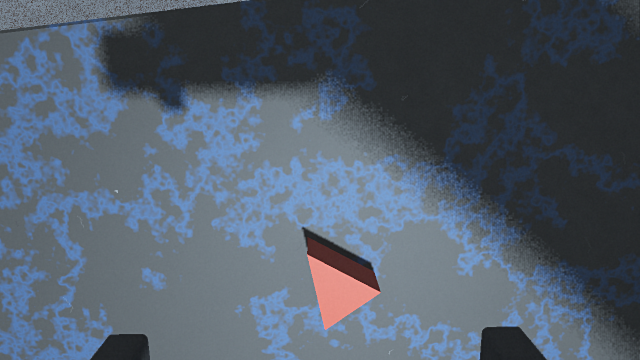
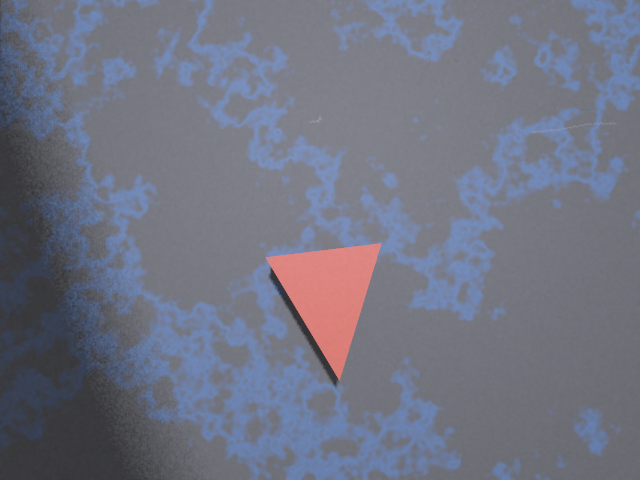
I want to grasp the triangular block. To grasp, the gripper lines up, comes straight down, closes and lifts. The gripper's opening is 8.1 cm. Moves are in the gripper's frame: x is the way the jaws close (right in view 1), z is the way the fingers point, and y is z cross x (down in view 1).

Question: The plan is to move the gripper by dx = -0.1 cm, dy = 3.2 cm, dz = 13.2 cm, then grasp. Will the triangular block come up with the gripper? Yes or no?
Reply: No
